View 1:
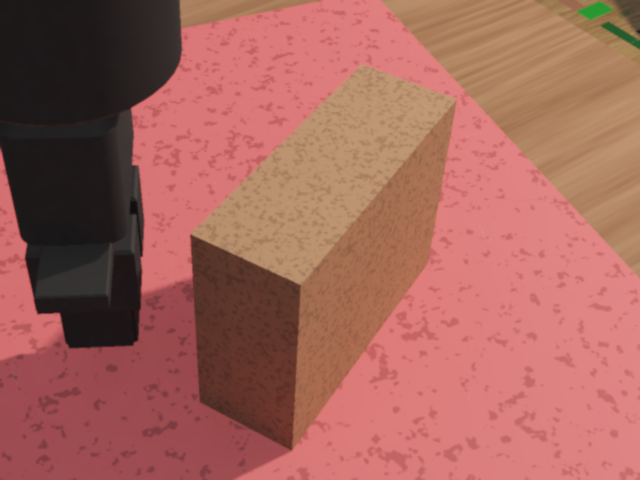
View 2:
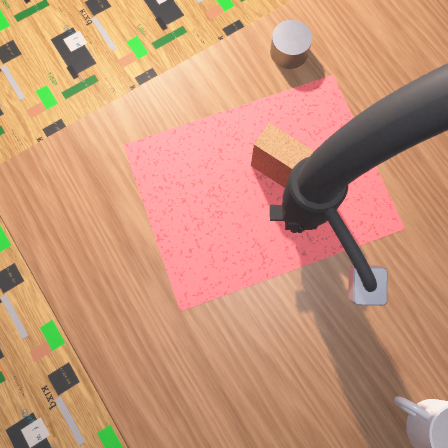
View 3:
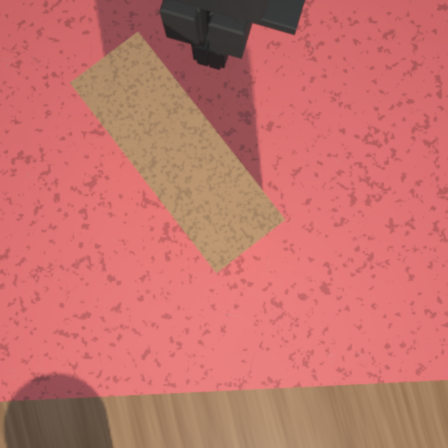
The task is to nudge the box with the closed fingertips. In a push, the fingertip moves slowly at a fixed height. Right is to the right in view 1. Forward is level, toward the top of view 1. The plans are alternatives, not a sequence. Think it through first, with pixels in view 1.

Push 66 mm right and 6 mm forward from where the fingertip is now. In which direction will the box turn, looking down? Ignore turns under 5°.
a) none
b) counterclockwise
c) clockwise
Center of mass: [328, 250]
Path: [103, 327] to [291, 320]
Looking along the push, its line passes 8 mm right of the center of mass.
Pushing on the right turns it counterclockwise.
Answer: b

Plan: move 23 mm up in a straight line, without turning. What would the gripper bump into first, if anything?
Path of the gripper's tip: [103, 327] to [96, 283]
Height above the table: 14 mm to 37 mm
Nothing is in the way.
Answer: Nothing

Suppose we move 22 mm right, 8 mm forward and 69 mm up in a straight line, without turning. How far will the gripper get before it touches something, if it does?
Path of the gripper's tip: [103, 327] to [157, 163]
Height above the table: 14 mm to 83 mm
Nothing is in the way.
Answer: All the way

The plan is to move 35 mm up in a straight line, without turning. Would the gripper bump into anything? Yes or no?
Path of the gripper's tip: [103, 327] to [92, 256]
Height above the table: 14 mm to 50 mm
Nothing is in the way.
Answer: No
